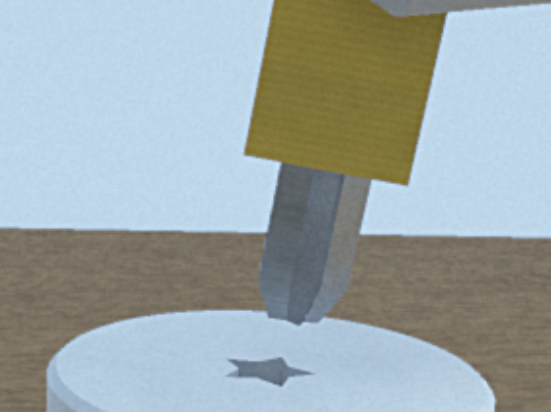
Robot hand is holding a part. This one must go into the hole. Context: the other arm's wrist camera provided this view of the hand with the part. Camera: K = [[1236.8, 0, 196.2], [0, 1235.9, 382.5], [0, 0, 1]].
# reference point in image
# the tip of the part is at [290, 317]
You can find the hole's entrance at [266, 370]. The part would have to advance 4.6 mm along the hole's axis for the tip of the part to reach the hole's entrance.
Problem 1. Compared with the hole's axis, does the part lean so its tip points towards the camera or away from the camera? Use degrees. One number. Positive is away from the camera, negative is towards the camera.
-1

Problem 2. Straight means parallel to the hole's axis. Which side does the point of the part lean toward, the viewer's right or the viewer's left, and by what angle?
The viewer's left, 7°

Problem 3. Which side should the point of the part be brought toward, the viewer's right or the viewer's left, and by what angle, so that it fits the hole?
The viewer's right, 7°

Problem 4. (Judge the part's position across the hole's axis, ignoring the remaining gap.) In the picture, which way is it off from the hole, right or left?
right

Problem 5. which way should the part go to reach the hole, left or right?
left
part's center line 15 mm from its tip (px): [328, 136]
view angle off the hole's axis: 72°
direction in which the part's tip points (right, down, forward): [-0.18, 0.93, 0.31]
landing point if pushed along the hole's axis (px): [286, 371]
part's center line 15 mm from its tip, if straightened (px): [304, 133]
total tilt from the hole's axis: 7°
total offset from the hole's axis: 2 mm
